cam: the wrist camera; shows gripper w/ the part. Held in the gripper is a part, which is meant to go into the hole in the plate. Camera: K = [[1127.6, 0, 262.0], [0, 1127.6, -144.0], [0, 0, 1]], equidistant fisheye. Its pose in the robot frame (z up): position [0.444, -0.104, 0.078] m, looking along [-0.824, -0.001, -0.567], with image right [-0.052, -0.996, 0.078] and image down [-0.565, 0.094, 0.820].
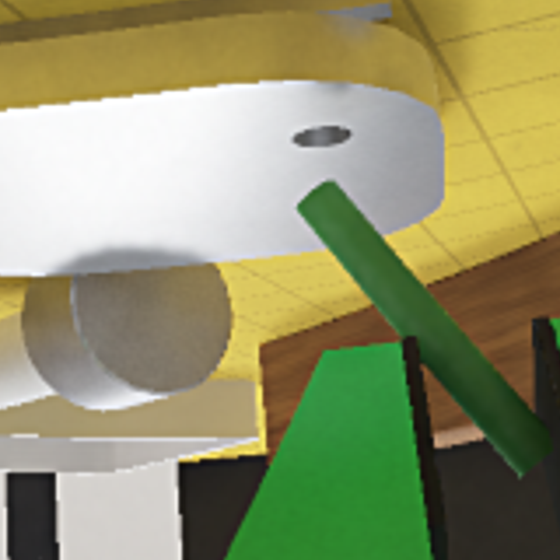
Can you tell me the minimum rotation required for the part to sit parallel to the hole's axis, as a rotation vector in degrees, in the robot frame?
[-32, -3, 0]
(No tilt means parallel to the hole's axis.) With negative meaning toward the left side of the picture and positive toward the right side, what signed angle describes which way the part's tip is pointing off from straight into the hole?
-32°
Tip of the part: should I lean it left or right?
Right.
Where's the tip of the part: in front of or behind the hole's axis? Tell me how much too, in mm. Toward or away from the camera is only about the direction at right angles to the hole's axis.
in front, 3.7 mm
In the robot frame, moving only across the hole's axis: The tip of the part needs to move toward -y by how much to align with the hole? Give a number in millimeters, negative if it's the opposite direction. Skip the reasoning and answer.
1.2
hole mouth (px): (321, 137)
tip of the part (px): (315, 195)
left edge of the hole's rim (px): (291, 140)
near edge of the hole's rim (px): (320, 126)
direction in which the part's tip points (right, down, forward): [-0.58, -0.62, 0.52]
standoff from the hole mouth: 6.9 mm
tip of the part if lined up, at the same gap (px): (329, 205)
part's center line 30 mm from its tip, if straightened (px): (349, 528)
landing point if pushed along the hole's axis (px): (308, 125)
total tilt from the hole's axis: 32°
